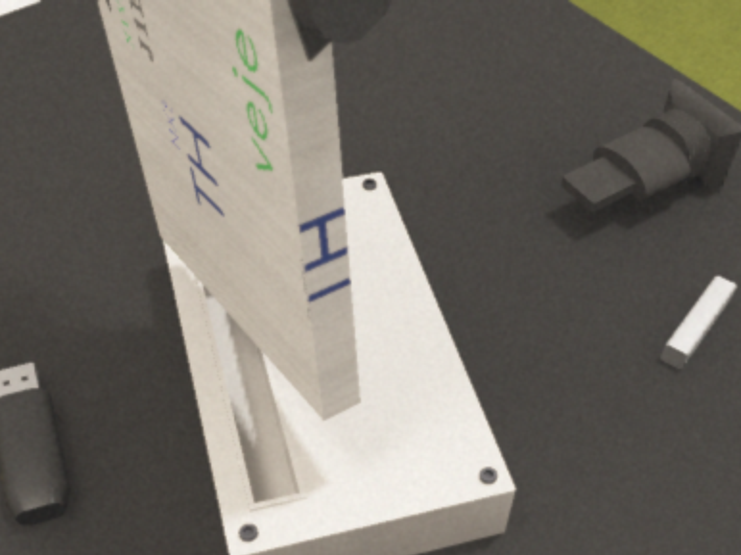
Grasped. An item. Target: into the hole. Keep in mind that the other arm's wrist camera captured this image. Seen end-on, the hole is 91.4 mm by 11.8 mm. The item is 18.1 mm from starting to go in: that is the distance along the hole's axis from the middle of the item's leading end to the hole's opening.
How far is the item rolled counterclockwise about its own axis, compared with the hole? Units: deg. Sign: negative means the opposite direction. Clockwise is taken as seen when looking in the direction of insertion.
+18
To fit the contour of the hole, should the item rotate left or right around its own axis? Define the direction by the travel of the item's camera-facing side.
left
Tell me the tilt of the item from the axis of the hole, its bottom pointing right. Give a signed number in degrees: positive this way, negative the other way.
+1
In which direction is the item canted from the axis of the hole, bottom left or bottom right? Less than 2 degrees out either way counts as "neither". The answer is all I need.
neither
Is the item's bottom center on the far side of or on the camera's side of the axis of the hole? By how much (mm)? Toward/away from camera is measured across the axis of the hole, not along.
far side, 0.3 mm
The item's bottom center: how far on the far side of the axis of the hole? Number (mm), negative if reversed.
+0.3
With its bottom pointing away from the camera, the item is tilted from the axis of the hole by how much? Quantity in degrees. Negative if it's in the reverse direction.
-8
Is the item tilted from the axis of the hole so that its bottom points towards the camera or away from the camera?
towards
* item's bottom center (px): [251, 314]
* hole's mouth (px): [242, 362]
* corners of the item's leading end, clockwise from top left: [165, 239], [191, 229], [356, 405], [326, 421]
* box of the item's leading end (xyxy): [165, 229, 356, 421]
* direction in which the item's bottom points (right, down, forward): [0.03, 0.65, 0.76]
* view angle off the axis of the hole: 40 degrees
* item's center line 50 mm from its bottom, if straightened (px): [226, 156]
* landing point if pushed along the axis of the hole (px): [258, 359]
